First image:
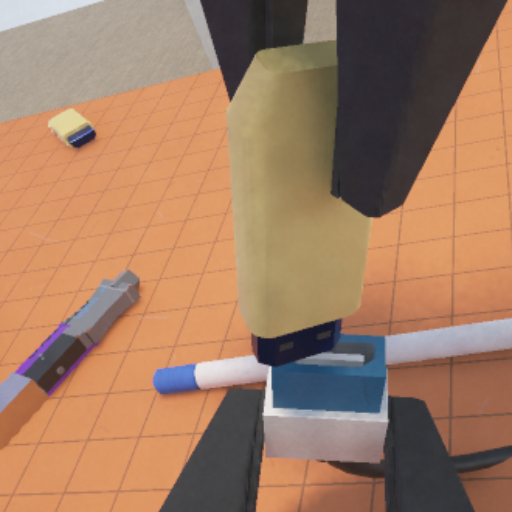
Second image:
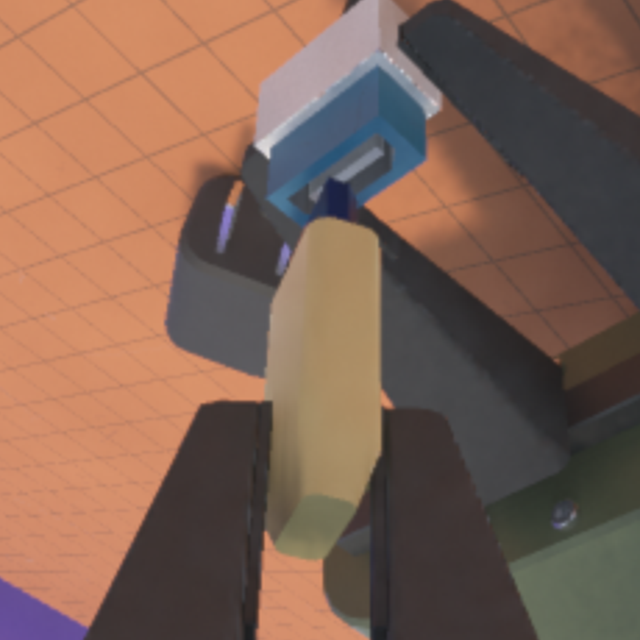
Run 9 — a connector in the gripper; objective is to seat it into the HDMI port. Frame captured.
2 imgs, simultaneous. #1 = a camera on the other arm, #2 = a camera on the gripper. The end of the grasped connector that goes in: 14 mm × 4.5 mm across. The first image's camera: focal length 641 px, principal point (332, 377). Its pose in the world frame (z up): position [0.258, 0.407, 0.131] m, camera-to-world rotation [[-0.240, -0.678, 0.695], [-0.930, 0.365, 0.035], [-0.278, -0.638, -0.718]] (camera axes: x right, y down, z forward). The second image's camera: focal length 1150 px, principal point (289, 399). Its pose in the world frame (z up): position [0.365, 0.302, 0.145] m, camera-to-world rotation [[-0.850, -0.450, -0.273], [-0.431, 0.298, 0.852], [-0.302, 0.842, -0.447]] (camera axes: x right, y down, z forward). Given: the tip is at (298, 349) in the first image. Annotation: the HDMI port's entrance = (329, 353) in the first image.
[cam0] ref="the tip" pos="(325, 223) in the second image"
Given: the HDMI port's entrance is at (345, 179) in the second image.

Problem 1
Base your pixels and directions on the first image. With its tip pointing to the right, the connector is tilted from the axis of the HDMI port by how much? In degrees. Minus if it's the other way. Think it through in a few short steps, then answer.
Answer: Tip at (298, 349)
30 mm back along its center line: (305, 184)
If it were straight, that would be at (300, 187)
The difference has a component of 4.1 px to the right
At about 8.24 px/mm, that's 4.1 / 8.24 = 0.5 mm
Its tail end leans asin(0.5 / 30) = 1° that way, so its tip points to the left
Final answer: -1

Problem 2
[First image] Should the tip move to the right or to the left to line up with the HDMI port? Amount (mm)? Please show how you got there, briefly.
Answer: Tip at (298, 349), HDMI port at (329, 353)
Gap along the axis ≈ 2.6 mm
Pushed straight in, it lands at (298, 360)
Its miss has a component of 30.6 px to the left
Scale that way ≈ 6.18 px/mm
Offset = 30.6 / 6.18 = 5.0 mm
Final answer: 5.0 mm right

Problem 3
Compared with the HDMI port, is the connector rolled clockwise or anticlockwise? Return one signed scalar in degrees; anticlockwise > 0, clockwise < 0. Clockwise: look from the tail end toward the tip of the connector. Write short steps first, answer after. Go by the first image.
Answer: Across its tip, its midline runs from (257, 361) to (338, 337)
Matched to the HDMI port, that would run from (254, 346) to (343, 352)
So it's rolled about 27° anticlockwise
Final answer: +27

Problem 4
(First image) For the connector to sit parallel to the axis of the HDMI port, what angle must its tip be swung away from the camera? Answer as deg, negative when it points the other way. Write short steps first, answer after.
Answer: Tip at (298, 349)
30 mm back along its center line: (305, 184)
If it were straight, that would be at (300, 187)
The difference has a component of 2.8 px further from the camera
At about 4.92 px/mm, that's 2.8 / 4.92 = 0.6 mm
Its tail end leans asin(0.6 / 30) = 1° that way, so its tip points nearer to the camera
Final answer: +1

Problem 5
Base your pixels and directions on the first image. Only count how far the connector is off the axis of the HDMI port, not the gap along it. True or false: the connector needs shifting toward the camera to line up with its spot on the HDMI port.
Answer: False
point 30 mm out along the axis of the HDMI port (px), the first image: (340, 198)
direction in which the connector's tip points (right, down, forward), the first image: [-0.07, 0.64, 0.77]
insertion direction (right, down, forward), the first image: [-0.05, 0.62, 0.78]
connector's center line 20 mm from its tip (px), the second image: (321, 340)
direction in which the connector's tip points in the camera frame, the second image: [0.04, -0.75, 0.66]
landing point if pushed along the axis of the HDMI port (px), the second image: (325, 209)
